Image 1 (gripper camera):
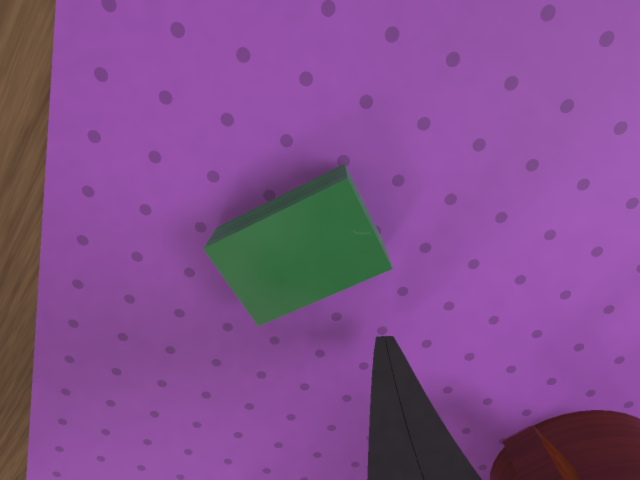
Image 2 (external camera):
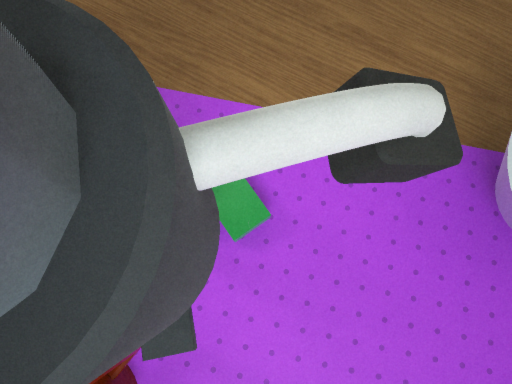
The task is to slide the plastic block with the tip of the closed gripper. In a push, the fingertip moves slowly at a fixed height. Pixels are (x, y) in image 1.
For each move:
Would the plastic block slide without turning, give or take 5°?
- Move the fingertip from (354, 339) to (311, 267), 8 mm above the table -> Yes.
